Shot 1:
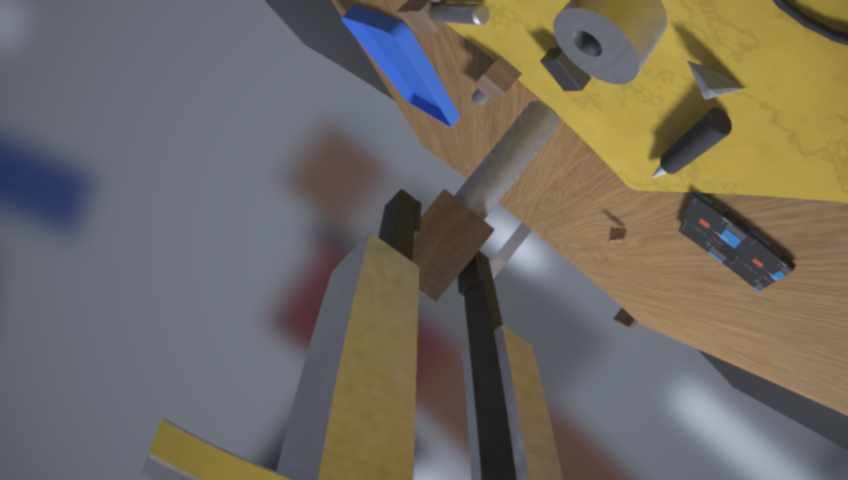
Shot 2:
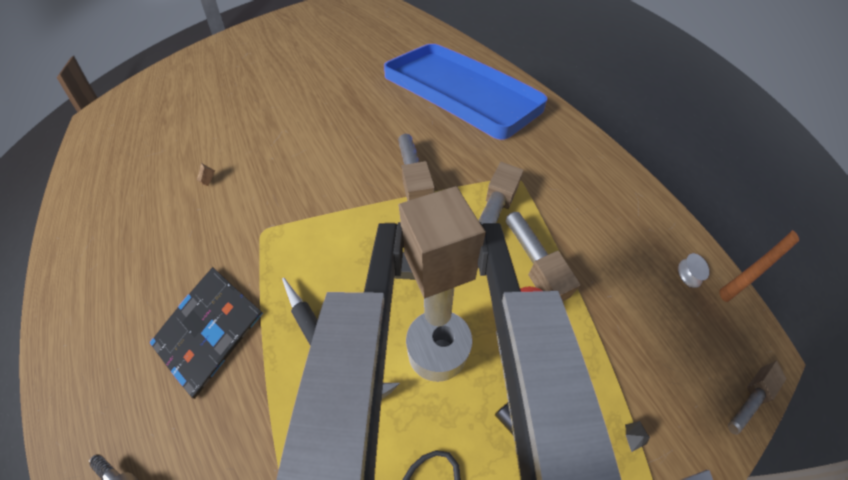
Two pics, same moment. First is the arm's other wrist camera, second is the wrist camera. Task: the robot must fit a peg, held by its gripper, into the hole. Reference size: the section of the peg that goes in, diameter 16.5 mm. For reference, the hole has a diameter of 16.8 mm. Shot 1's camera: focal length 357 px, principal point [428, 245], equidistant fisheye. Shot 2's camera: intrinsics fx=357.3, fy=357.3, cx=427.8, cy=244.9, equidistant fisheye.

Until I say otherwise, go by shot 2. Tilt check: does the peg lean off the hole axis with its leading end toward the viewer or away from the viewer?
toward
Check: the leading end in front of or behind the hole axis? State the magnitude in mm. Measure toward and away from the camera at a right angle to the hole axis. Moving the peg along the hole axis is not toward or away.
1 mm in front
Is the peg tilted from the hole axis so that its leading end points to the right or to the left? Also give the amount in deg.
1° right
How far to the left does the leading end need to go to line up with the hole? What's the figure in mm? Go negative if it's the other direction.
-5
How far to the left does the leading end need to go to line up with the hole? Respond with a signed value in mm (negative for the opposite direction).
-5
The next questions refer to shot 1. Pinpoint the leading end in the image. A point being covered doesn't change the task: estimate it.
[546, 110]
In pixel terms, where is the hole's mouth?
[586, 43]
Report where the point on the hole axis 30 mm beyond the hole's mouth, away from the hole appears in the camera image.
[555, 83]
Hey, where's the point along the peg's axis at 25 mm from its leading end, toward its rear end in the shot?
[514, 151]
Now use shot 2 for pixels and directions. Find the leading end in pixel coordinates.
[438, 315]
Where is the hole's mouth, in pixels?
[443, 336]
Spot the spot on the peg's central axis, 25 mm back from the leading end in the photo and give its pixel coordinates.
[438, 297]
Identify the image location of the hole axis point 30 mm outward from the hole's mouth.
[445, 322]
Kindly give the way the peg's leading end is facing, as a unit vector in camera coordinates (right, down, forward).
[0.01, 0.57, 0.82]
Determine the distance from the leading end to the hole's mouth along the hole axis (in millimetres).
43
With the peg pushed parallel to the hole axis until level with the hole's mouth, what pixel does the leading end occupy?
[436, 336]
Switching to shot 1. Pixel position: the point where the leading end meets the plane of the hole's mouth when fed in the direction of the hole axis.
[593, 51]
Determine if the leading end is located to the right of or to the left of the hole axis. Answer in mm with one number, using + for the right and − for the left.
5
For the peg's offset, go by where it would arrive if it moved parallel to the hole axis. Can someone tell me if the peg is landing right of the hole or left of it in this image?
It's landing right of it.
